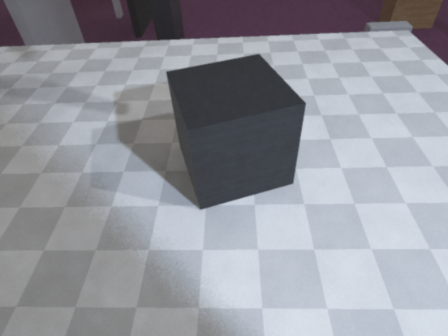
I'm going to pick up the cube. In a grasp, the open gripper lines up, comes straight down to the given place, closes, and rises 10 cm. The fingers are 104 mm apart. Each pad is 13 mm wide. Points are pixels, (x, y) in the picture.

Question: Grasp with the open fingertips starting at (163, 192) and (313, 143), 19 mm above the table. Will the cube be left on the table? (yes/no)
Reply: no
